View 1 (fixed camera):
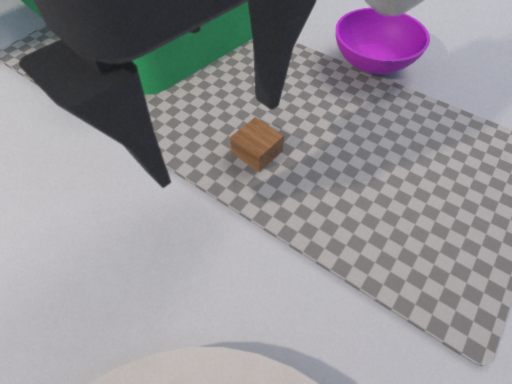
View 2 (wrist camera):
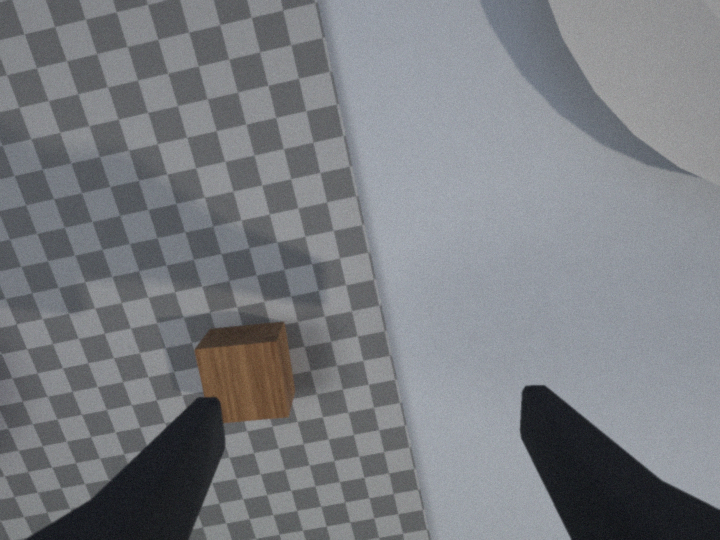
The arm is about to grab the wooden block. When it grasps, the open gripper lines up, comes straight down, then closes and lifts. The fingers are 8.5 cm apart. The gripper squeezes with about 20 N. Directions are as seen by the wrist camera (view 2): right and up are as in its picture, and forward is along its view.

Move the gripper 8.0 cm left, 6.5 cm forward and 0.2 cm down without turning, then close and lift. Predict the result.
A finger hits the wooden block on the way in.
